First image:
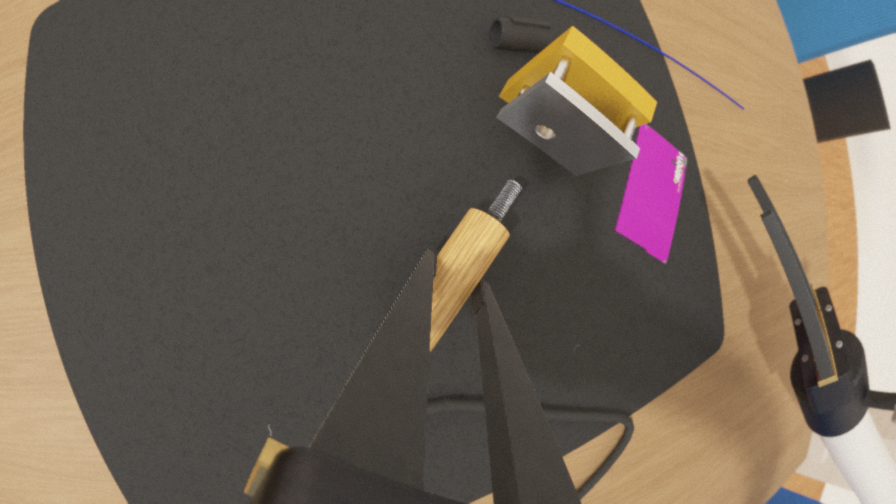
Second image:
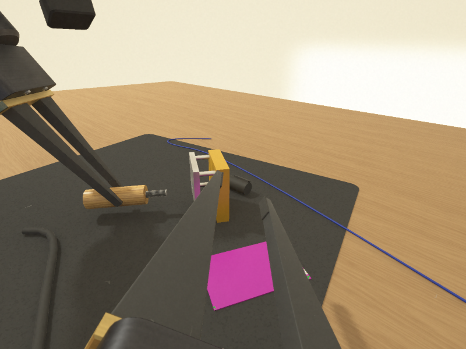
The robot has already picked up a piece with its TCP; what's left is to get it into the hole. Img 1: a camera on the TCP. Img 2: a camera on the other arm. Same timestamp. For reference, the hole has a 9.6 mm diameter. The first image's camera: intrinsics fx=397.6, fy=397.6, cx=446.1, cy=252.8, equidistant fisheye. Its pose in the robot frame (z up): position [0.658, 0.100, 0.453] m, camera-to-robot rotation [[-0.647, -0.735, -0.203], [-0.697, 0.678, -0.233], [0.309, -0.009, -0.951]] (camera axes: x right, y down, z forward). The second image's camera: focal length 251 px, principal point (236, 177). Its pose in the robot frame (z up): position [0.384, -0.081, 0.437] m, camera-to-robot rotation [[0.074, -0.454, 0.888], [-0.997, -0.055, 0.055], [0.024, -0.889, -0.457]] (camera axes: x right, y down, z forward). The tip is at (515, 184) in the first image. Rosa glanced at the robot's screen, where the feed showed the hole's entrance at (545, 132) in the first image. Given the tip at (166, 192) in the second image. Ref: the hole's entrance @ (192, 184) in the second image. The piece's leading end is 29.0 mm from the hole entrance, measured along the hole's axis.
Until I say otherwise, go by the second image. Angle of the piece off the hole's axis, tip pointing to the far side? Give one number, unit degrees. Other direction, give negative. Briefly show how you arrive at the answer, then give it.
If it were straight, the piece would be seen about 93° from end-on
It's seen about 100° from end-on
Its rear end leans 100 - 93 = 7° to the far side, so its tip points to the near side
Final answer: -7
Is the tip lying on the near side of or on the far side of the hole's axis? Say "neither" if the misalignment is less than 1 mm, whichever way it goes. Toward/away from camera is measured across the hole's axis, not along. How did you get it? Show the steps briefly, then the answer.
The second image: tip at (166, 192), hole at (192, 184)
The first image: tip at (515, 184), hole at (545, 132)
Let g be the gap along the axis, d the offset away from the second image's camera, and s the offset downward in the second image
s ≈ 6.6 mm
In the second image it looks 29.1 mm out along the axis: 1.0 g + 0.05 d = 29.1
In the first image it looks -1.9 mm across the axis (right is positive): -0.99 d + 0.15 s = -1.9
Solving: g = 29.0 mm, d = 2.9 mm
Final answer: far side
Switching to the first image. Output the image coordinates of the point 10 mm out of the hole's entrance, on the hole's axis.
(537, 148)
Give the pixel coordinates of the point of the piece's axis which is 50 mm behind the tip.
(455, 272)
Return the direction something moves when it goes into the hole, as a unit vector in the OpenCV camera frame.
[0.46, -0.87, 0.16]
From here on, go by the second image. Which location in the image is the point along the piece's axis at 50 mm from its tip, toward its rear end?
(120, 196)
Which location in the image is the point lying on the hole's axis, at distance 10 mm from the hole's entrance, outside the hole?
(183, 185)
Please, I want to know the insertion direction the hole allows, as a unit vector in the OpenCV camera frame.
[0.97, -0.09, 0.23]
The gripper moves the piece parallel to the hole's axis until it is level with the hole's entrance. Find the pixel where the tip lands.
(192, 190)
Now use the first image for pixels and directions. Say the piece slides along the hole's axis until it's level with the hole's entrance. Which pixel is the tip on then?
(538, 137)
